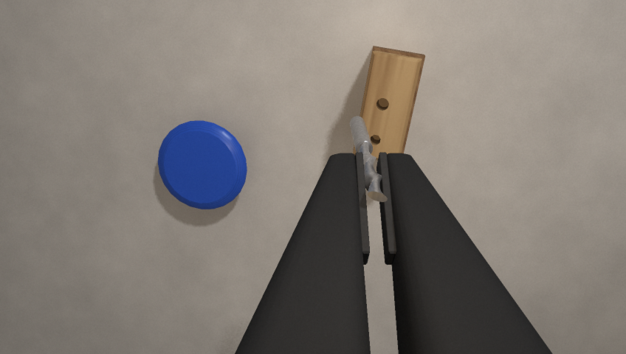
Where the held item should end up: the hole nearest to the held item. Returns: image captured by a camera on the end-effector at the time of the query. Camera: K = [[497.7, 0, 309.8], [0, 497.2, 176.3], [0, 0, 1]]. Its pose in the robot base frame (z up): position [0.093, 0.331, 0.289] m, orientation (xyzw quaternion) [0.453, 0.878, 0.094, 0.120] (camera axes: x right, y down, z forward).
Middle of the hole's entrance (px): (382, 104)
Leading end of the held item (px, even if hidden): (357, 122)
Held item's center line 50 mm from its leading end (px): (373, 182)
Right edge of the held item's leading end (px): (363, 122)
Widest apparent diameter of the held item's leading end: 12 px
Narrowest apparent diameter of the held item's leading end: 11 px
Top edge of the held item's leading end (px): (357, 117)
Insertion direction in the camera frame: [0.21, -0.26, 0.94]
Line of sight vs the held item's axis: 19°
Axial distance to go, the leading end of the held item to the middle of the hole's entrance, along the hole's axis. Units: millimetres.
Hard to tell when looking along the axis: probably 79 to 106 mm. A look from the side would help.
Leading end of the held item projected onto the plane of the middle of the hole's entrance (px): (376, 96)
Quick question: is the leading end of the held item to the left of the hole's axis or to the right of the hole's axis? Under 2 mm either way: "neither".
Left
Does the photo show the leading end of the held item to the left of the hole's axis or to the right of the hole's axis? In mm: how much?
Left, 3 mm
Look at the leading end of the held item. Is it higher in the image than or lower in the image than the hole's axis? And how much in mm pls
Higher, 4 mm
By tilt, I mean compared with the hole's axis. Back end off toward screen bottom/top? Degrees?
Toward screen bottom, 9°
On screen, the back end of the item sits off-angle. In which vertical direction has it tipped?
Down
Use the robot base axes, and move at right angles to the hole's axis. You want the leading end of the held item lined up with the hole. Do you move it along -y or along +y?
+y
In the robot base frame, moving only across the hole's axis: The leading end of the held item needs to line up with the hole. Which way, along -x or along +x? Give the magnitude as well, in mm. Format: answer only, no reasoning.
+x, 1 mm
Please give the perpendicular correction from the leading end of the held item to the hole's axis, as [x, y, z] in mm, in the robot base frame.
[1.5, 4.7, 0.3]
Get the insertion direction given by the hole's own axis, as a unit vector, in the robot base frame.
[-0.03, 0.07, -1.00]
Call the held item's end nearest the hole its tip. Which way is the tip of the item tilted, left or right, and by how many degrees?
Left, 12 degrees
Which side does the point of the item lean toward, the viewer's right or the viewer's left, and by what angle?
The viewer's left, 12°
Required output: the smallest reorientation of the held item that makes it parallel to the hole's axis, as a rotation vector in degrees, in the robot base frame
[15, -1, -1]
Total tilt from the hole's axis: 15°
